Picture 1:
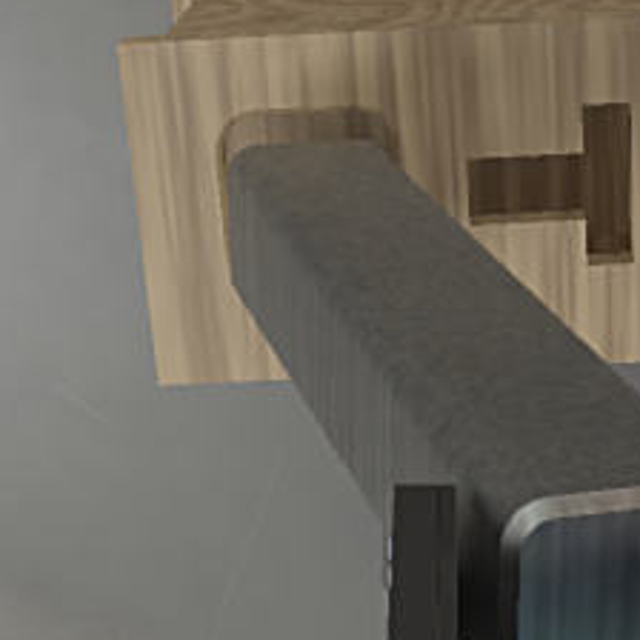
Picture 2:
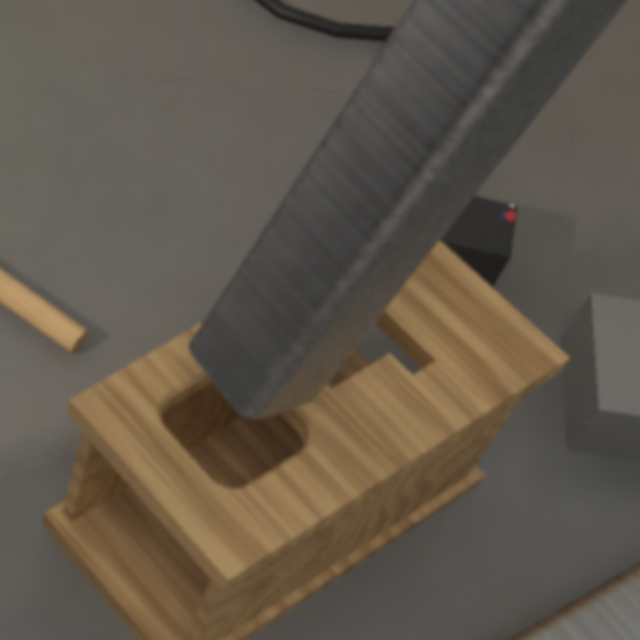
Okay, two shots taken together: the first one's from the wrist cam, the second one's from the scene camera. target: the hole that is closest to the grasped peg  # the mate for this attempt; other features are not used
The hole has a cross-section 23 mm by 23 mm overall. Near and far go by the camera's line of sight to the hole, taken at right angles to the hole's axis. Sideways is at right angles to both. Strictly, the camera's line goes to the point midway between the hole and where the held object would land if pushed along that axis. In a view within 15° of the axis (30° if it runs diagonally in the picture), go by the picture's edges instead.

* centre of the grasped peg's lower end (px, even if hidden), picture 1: [306, 218]
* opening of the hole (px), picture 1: [313, 200]
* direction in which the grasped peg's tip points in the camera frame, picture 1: [-0.31, -0.38, 0.87]
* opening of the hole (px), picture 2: [235, 422]
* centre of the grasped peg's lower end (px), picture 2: [249, 374]
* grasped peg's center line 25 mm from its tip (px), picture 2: [317, 280]
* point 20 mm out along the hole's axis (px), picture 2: [259, 363]
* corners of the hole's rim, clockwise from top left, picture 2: [150, 407], [241, 353], [321, 436], [229, 494]
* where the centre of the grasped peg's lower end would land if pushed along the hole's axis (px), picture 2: [232, 415]
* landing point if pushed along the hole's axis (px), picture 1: [316, 189]
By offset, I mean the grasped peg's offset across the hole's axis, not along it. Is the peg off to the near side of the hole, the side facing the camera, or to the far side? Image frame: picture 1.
near
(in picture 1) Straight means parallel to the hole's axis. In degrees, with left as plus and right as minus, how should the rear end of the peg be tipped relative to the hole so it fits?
+17°
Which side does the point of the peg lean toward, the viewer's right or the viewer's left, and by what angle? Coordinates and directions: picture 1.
The viewer's left, 17°
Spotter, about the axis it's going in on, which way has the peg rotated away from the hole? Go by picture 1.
Clockwise
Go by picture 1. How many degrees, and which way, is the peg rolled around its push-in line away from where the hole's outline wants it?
4° clockwise.
